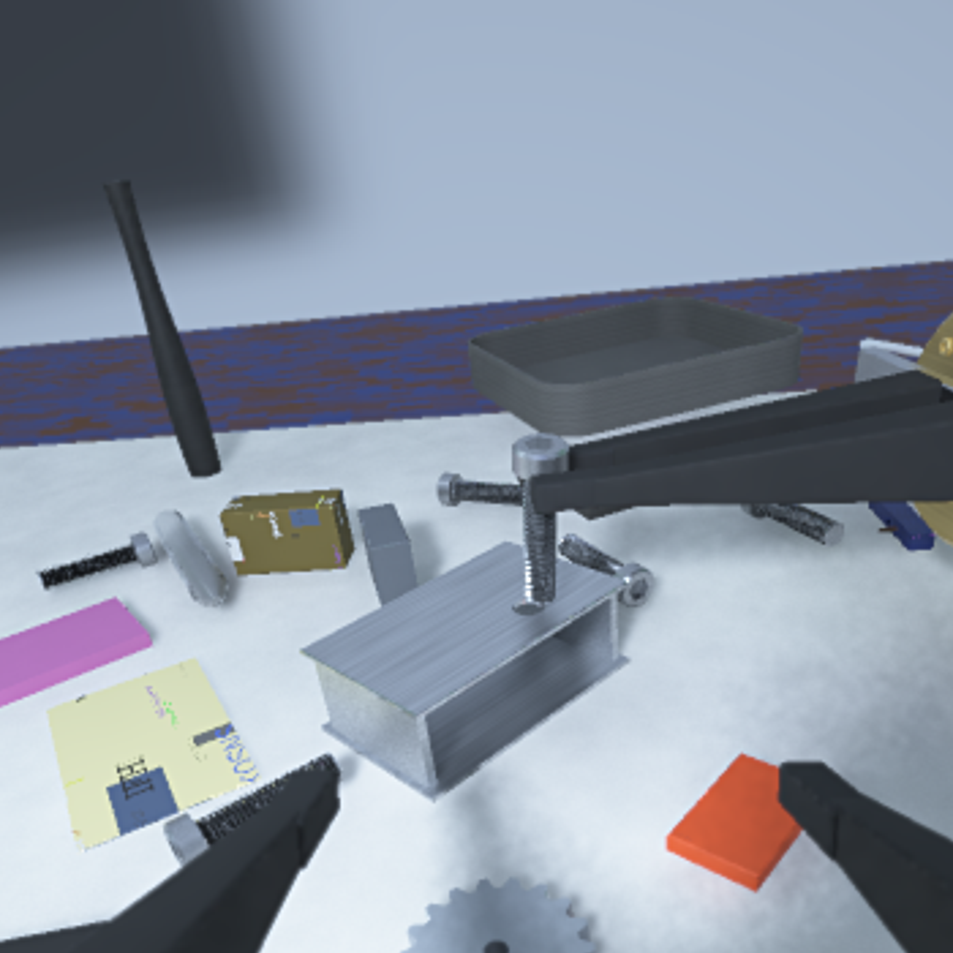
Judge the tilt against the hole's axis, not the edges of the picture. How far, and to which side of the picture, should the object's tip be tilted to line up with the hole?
4° to the right

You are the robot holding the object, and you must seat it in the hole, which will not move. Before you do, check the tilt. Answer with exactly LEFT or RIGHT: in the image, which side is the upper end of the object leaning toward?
RIGHT

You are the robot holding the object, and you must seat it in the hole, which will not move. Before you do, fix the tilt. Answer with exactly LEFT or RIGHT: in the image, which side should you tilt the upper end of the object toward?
LEFT

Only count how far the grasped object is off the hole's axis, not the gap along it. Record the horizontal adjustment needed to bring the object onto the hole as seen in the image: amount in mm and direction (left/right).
4 mm left

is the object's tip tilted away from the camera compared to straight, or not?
yes

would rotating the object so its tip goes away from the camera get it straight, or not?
no
